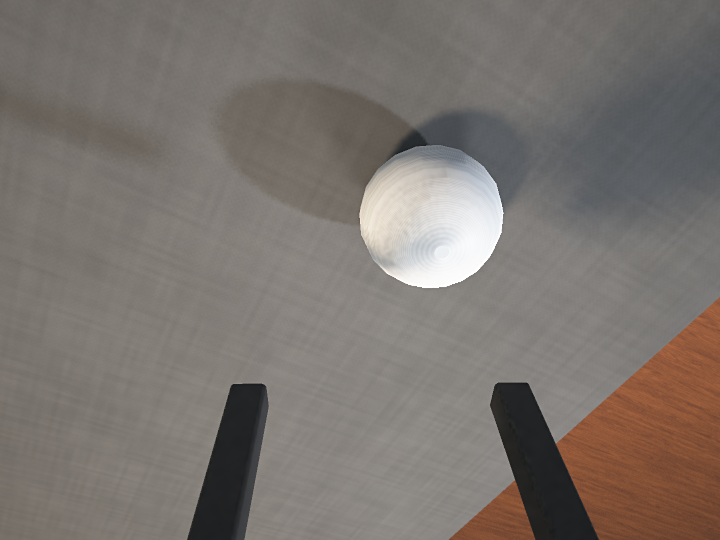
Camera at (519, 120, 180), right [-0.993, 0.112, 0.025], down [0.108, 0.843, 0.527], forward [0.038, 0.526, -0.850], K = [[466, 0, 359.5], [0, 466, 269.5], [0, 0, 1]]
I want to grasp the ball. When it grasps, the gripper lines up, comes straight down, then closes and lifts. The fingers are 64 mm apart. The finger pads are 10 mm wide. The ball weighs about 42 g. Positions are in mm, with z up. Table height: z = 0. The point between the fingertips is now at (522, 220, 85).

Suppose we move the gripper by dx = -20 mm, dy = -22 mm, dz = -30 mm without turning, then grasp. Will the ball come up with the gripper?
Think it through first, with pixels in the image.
Open fingertips: (330, 265) and (533, 266)
Their height above the table: 55 mm
Way in: clear.
Between the pads: nothing. They close 4 mm short of it.
Answer: No.
